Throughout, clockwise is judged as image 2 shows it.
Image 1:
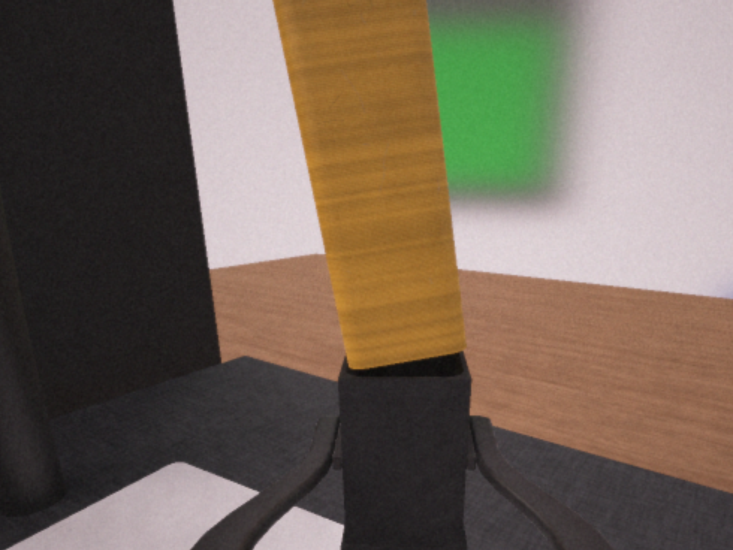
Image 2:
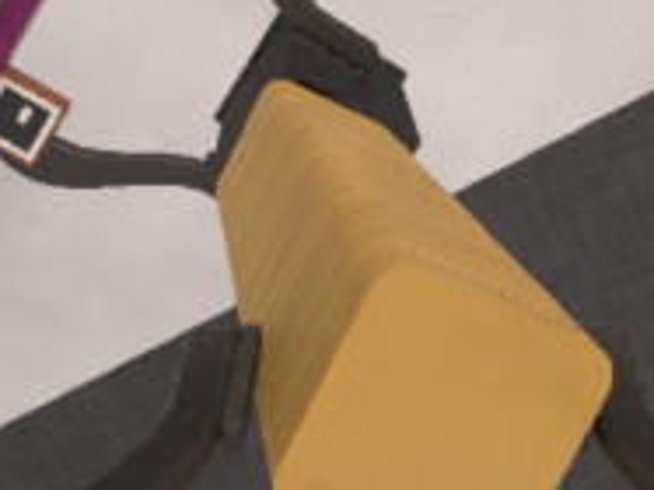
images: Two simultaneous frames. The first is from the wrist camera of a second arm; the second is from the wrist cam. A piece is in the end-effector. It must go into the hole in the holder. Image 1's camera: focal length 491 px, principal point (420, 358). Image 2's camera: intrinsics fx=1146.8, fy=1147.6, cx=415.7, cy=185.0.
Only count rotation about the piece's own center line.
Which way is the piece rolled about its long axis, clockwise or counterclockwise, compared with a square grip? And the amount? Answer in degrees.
Clockwise, 28°
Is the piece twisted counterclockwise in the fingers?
No
